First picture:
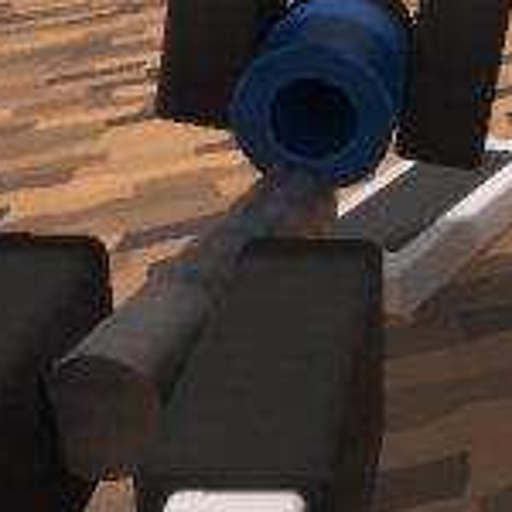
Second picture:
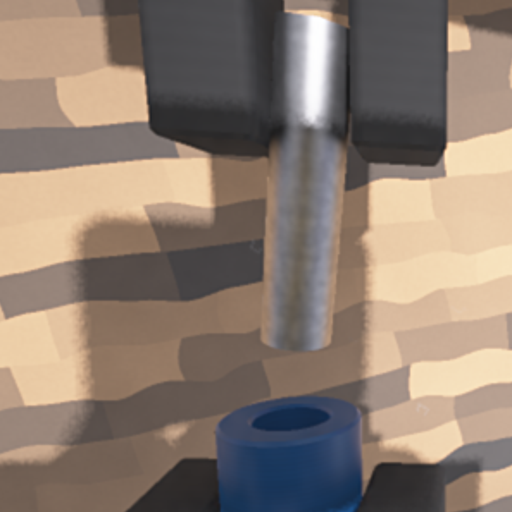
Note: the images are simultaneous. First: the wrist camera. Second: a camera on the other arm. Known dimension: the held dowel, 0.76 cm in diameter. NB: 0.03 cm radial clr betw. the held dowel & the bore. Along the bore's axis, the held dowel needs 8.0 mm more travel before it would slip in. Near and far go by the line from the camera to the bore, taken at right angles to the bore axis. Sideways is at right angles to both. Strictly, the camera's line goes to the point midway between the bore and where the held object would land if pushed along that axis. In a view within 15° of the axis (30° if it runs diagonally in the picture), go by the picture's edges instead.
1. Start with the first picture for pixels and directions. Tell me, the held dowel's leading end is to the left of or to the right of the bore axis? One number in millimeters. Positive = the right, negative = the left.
1.5
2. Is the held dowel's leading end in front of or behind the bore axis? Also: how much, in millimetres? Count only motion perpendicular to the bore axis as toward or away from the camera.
Behind, 3.8 mm
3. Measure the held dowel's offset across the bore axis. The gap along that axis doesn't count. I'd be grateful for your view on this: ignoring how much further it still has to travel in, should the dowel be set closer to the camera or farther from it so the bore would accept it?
closer
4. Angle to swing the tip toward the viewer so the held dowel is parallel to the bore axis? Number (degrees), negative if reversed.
5
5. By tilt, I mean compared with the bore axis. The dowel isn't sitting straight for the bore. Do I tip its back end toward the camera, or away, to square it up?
Away
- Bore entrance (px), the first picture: (312, 121)
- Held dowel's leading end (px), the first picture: (295, 204)
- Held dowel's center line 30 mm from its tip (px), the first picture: (128, 387)
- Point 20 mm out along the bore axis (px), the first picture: (262, 234)
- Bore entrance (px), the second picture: (291, 416)
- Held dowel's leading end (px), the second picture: (296, 338)
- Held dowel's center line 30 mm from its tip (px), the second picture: (314, 61)
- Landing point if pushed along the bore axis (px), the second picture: (299, 404)
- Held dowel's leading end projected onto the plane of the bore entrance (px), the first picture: (312, 161)
